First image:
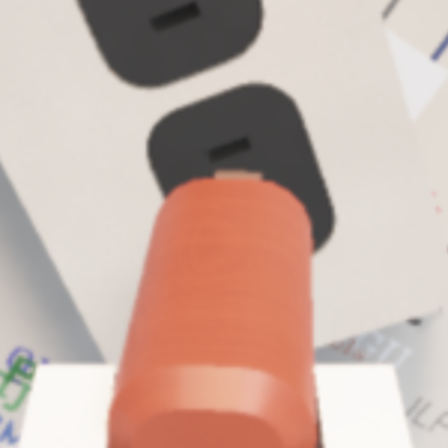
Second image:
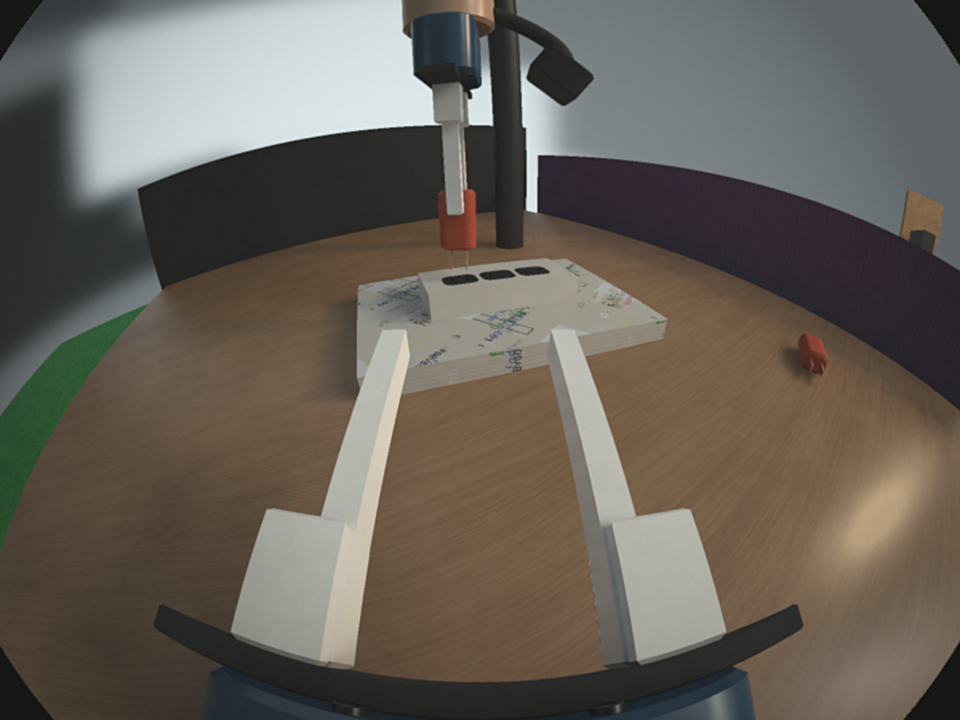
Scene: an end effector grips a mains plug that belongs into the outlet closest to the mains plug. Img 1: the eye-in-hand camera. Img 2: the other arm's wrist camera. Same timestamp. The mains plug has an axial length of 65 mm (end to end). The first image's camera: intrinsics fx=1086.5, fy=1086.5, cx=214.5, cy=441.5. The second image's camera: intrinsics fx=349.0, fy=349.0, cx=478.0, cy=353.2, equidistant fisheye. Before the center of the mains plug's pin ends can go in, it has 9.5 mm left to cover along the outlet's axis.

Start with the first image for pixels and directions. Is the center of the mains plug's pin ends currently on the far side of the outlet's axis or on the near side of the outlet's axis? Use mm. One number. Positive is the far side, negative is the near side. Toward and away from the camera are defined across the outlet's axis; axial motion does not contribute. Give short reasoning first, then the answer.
The first image: tip at [237, 218], outlet at [242, 188]
The second image: tip at [459, 268], outlet at [459, 279]
Let g be the gap along the axis, d the offset away from the first image's camera, and s the offset to the right in the first image
s ≈ -0.7 mm
In the first image it looks 4.2 mm out along the axis: 0.41 g + 0.91 d = 4.2
In the second image it looks 9.2 mm out along the axis: 0.94 g + 0.04 d - 0.33 s = 9.2
Solving: g = 9.5 mm, d = 0.3 mm
=> 0.3
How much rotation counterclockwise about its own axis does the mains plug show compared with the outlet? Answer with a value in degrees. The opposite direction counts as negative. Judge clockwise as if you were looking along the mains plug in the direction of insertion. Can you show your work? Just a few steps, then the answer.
Across its tip, its midline runs from [216, 217] to [259, 218]
Matched to the outlet, that would run from [217, 224] to [258, 211]
So it's rolled about 21° clockwise
=> -21
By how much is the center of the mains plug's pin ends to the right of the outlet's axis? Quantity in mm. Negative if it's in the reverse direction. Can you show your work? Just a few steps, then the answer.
Tip at [237, 218], outlet at [242, 188]
Gap along the axis ≈ 9.5 mm
Pushed straight in, it lands at [238, 190]
Its miss has a component of 4.4 px left
Scale that way ≈ 6.62 px/mm
Offset = 4.4 / 6.62 = 0.7 mm
=> -0.7
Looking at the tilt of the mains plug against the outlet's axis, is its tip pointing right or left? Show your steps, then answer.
Tip at [237, 218]
50 mm back along its center line: [217, 418]
If it were straight, that would be at [235, 424]
The difference has a component of 17.4 px left
At about 9.29 px/mm, that's 17.4 / 9.29 = 1.9 mm
Its back end leans asin(1.9 / 50) = 2° that way, so its tip points right
=> right
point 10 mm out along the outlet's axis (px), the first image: [242, 217]
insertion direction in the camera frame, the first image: [0.02, -0.61, 0.79]
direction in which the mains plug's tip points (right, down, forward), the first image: [0.06, -0.60, 0.80]
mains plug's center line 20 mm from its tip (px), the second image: [458, 244]
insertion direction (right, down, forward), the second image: [0.03, 0.85, 0.53]
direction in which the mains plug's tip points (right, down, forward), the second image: [0.01, 0.87, 0.49]
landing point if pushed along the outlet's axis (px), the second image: [459, 279]
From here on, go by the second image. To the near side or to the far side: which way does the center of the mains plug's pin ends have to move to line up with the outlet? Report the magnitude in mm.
0.7 mm to the near side
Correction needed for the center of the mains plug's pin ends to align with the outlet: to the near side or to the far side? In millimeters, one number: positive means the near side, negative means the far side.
0.7
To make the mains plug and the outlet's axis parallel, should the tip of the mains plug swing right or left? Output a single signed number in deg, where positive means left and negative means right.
-1
